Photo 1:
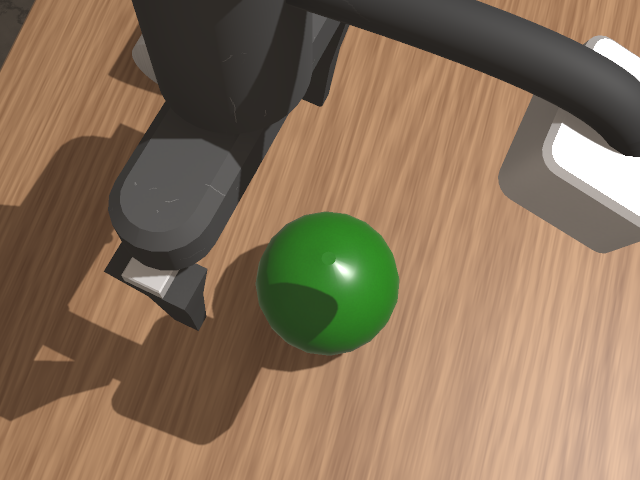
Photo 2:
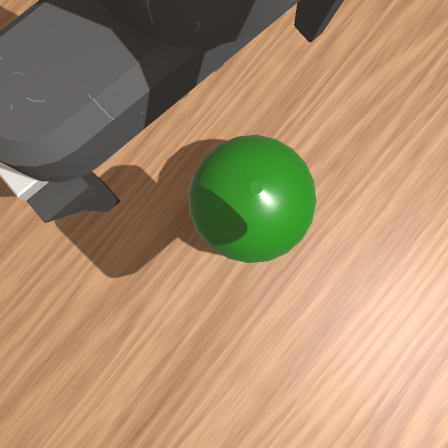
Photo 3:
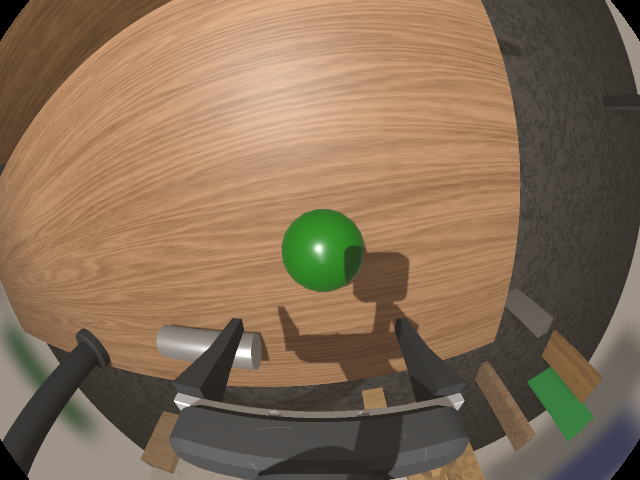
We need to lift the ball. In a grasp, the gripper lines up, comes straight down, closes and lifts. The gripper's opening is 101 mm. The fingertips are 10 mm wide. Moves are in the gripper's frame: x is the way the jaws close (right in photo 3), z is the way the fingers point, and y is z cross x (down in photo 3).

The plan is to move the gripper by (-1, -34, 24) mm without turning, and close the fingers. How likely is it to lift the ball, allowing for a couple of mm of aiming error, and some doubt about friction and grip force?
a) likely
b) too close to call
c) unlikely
c

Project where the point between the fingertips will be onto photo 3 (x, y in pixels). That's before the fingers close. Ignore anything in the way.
(317, 264)

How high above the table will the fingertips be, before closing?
57 mm

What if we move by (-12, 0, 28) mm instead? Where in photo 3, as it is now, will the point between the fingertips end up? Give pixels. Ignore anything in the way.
(303, 303)

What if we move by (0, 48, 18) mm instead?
(319, 356)
